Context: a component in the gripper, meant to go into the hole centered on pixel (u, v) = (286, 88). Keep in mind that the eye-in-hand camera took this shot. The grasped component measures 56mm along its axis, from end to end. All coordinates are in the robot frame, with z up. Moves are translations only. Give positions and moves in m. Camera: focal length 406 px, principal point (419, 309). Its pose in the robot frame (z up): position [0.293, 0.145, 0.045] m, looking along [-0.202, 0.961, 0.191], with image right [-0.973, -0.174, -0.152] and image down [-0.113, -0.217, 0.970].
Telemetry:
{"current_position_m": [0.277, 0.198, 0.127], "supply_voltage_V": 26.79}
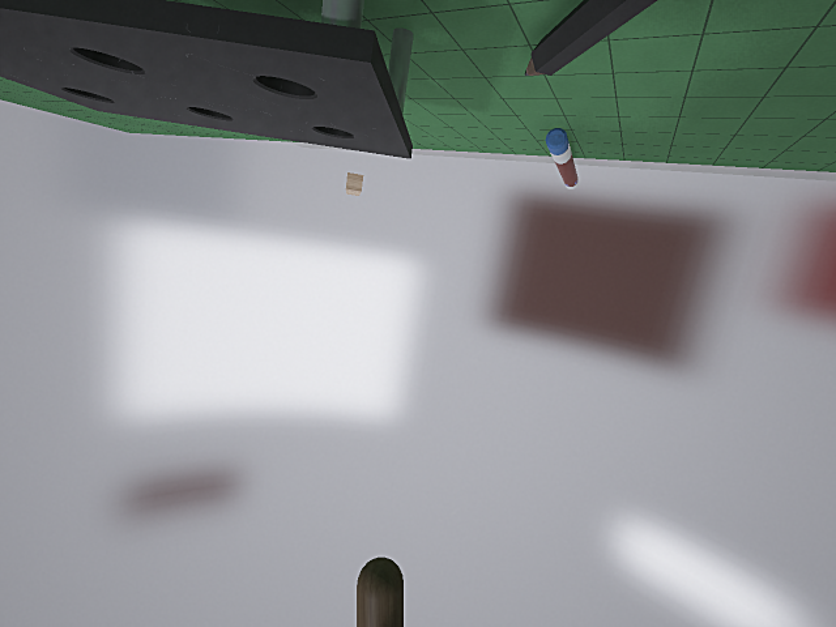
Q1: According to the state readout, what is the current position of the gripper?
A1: [0.277, 0.198, 0.127]
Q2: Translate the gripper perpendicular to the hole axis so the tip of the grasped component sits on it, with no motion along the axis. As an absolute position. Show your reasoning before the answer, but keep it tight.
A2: Now at [0.277, 0.198, 0.127]
Move by [0.023, 0.016, 0.000]
x: 0.277 + 0.023 = 0.300
y: 0.198 + 0.016 = 0.214
z: 0.127 + 0.000 = 0.127
=> [0.300, 0.214, 0.127]
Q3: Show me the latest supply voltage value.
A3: 26.79 V
